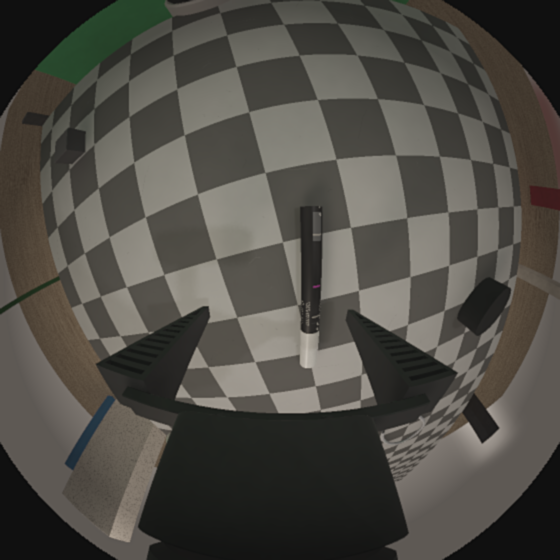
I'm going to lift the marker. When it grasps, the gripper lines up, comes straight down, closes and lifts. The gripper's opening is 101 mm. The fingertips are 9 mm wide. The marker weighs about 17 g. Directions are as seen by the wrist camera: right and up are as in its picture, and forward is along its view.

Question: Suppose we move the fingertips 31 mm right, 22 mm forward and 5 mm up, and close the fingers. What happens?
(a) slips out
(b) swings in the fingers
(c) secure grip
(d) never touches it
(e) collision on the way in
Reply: c

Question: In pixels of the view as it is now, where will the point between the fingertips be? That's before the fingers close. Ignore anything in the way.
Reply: (315, 304)
